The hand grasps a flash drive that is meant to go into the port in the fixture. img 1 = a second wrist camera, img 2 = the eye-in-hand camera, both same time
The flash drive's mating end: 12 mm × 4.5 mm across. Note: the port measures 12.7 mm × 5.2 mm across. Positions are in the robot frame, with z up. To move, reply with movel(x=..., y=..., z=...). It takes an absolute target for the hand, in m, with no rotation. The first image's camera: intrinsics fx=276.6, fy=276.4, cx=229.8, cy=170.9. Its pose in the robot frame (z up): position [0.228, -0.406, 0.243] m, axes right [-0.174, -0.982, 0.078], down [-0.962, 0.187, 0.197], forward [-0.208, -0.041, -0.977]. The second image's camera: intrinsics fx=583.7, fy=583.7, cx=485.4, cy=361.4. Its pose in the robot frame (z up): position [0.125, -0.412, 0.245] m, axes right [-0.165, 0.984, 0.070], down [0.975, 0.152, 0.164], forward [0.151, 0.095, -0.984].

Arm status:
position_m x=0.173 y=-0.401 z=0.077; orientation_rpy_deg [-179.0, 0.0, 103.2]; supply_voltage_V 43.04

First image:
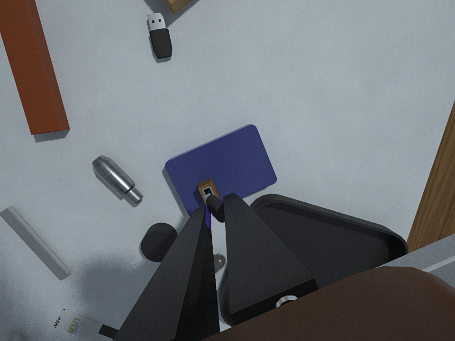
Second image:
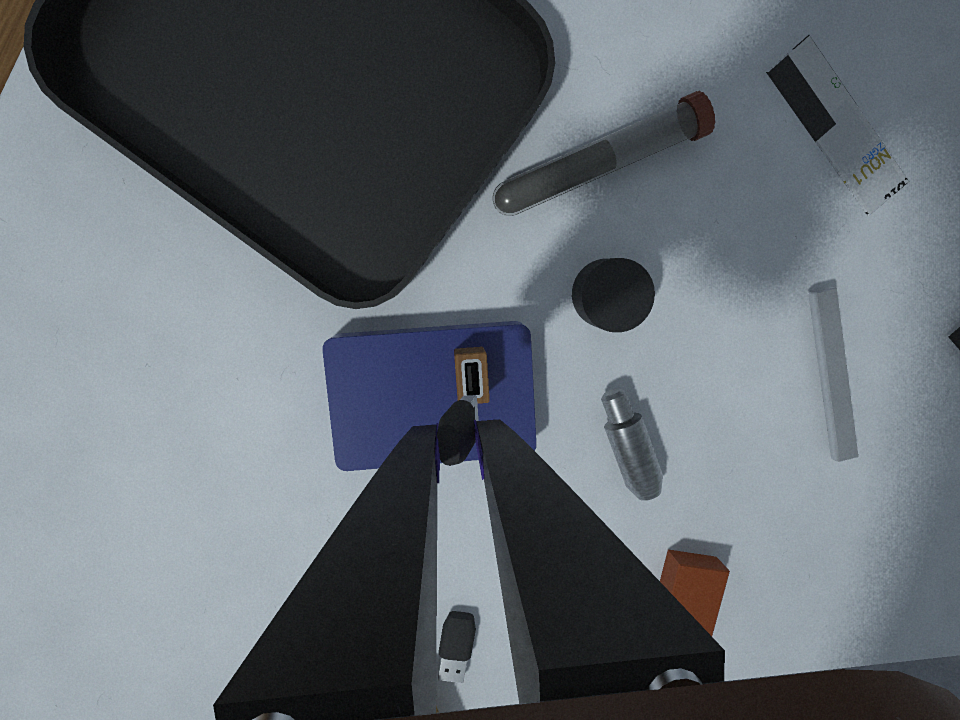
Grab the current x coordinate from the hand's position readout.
0.173 m
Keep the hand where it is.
movel(x=0.173, y=-0.401, z=0.077)
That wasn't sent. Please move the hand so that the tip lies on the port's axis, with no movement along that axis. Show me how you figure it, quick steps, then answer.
Now at x=0.173 y=-0.401 z=0.077
Move by x=-0.005 y=0.001 z=0.000
x: 0.173 - 0.005 = 0.168
y: -0.401 + 0.001 = -0.400
z: 0.077 + 0.000 = 0.077
=> movel(x=0.168, y=-0.400, z=0.077)
